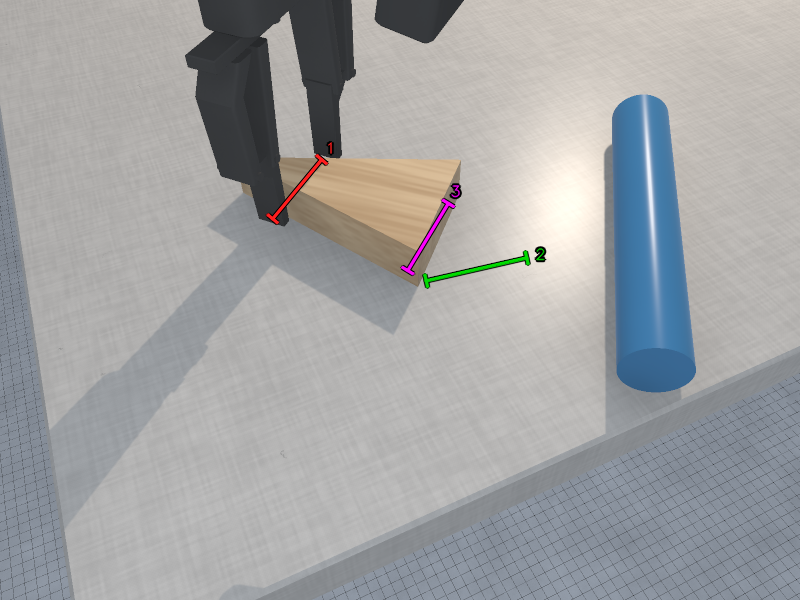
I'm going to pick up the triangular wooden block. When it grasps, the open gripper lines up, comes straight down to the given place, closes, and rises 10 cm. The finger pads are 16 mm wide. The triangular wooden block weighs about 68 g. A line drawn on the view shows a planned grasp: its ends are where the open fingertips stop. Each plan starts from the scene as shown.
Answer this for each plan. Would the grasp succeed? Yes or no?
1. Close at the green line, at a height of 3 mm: No
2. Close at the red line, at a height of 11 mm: Yes
